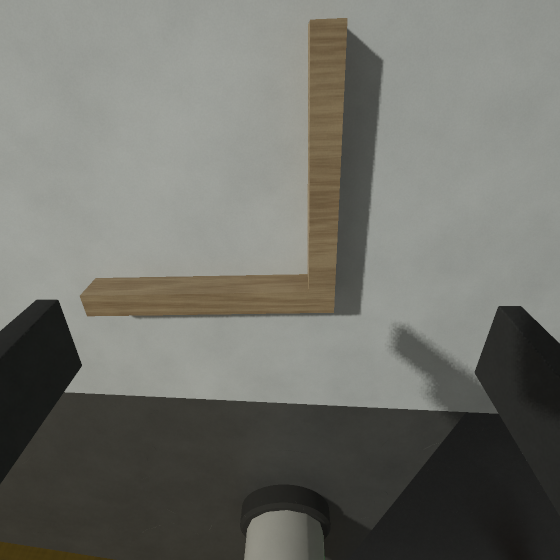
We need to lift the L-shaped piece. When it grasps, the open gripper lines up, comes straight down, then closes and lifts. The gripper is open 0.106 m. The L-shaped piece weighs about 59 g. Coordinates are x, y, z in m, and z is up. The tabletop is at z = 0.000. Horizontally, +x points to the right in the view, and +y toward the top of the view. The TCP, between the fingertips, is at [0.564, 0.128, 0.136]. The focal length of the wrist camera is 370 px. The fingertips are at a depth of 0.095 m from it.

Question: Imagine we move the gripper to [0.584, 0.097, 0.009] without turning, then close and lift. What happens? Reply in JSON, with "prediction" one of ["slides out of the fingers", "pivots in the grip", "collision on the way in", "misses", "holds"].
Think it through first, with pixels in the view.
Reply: Open fingertips: [229, 241] and [408, 243]
Their height above the table: 0.009 m
Way in: clear.
The fingers overlap it by 0.013 m from their tips.
Width at the pads: 0.015 m
Once gripped, the pads press on it head-on.
Weight: about 59 g
Center of mass: [257, 244], 0.038 m horizontally from the middle of where it's gripped
The pads can hold that.
Answer: {"prediction": "holds"}
